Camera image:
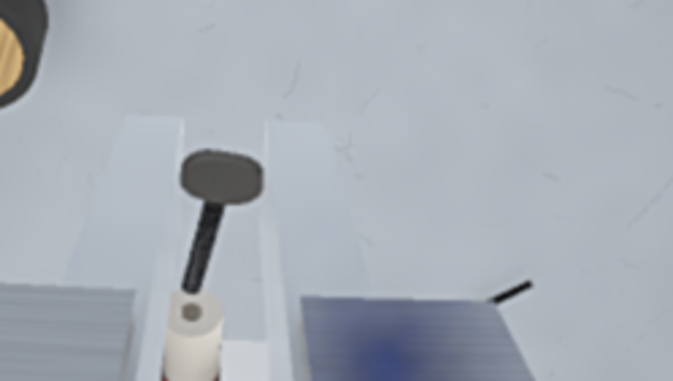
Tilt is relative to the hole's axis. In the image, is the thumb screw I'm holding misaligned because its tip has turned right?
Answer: No
